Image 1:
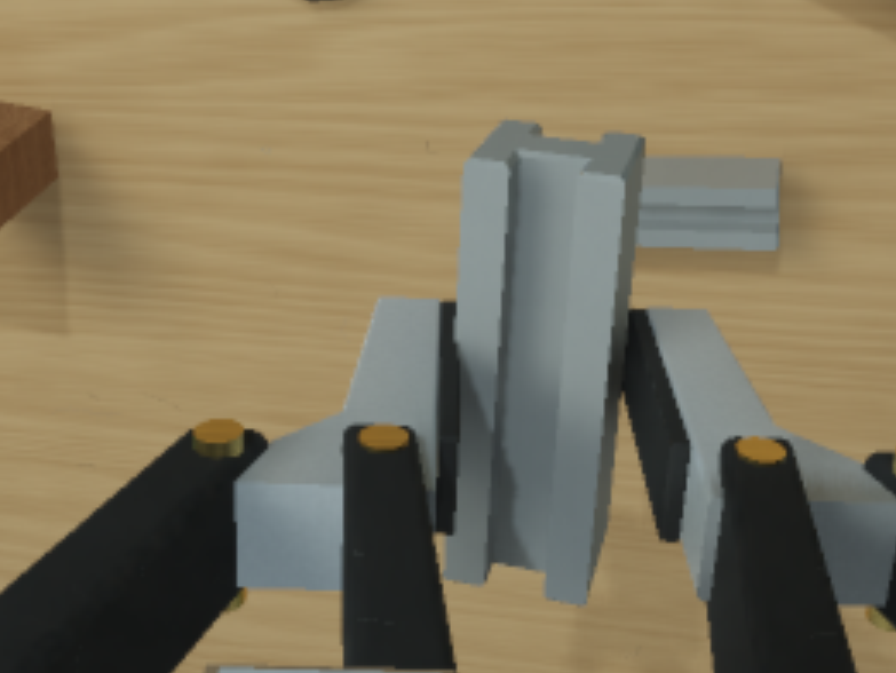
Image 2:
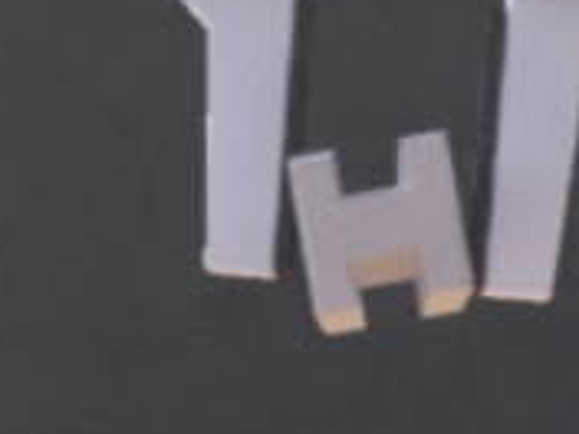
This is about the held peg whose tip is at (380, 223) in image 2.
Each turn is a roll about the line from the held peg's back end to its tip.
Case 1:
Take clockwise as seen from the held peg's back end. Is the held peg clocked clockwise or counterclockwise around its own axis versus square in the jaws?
clockwise
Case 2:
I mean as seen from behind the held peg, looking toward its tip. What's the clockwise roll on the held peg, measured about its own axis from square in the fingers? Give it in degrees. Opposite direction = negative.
+15
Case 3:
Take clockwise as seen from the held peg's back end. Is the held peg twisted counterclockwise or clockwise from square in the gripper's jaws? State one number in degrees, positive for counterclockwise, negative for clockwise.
-15
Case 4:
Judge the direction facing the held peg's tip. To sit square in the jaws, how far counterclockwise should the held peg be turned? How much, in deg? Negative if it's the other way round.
-15
